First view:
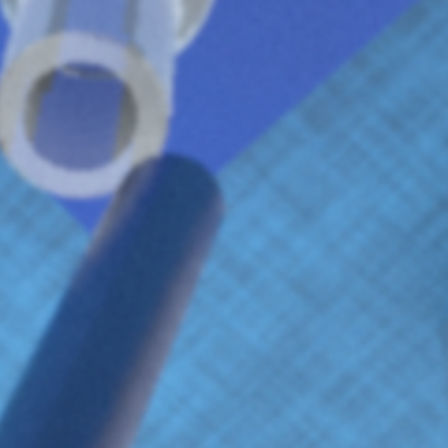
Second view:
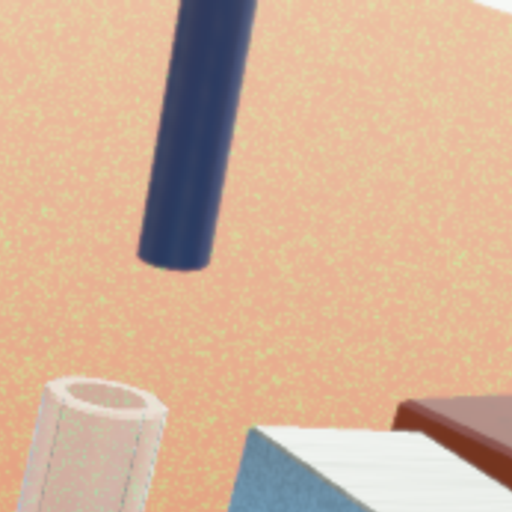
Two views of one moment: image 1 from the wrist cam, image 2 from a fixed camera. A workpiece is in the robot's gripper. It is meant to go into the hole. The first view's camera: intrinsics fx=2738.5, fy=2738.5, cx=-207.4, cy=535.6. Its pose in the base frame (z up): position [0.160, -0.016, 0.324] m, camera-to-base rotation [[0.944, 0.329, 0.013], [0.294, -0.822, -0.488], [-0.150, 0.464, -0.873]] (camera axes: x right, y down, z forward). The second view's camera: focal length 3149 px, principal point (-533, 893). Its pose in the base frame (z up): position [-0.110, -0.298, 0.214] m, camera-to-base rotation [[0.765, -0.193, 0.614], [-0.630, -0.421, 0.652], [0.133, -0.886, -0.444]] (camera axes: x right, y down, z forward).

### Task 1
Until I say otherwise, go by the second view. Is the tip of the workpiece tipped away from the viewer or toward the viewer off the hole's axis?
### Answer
Away

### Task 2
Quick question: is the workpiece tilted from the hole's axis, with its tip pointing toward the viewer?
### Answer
No

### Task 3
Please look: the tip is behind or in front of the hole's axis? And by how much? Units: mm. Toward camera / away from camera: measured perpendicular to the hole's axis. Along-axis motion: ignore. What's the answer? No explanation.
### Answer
Behind, 6.8 mm

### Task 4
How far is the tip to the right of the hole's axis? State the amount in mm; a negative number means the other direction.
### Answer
3.7

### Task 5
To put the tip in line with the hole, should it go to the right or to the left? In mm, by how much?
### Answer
Left, 3.7 mm
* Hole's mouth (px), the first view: (80, 117)
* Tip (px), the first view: (169, 206)
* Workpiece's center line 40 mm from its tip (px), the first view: (70, 421)
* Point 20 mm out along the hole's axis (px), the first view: (64, 207)
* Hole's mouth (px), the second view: (106, 395)
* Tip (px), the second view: (173, 258)
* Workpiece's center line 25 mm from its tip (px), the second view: (212, 36)
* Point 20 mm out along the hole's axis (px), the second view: (146, 221)
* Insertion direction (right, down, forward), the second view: [-0.13, 0.89, 0.44]
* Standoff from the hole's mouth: 15.0 mm
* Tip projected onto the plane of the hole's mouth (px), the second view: (142, 386)
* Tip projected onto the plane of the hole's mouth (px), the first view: (175, 138)
